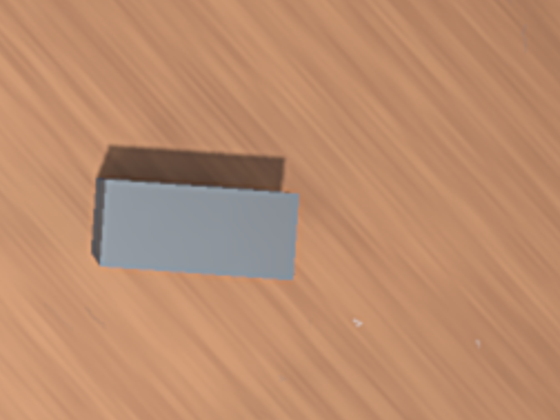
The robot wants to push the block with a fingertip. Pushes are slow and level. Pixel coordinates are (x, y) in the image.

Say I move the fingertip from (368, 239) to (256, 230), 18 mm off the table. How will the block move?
It slides along with almost no turn.

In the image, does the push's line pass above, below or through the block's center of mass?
Through it

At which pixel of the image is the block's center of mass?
(187, 225)
